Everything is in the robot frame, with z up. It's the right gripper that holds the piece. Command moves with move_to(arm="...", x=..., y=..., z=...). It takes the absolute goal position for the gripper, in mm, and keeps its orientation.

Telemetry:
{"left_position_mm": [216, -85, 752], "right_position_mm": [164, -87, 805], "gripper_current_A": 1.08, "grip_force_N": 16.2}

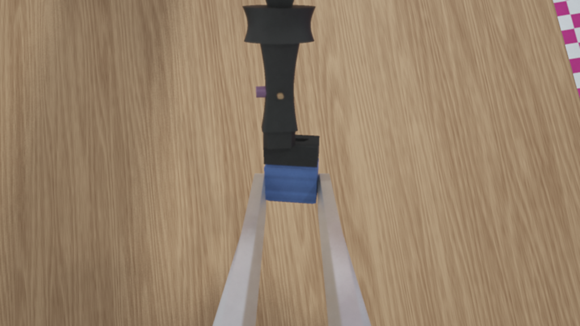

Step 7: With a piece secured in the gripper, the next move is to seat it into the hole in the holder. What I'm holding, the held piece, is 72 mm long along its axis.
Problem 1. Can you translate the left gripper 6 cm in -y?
move_to(arm="left", x=216, y=-145, z=752)
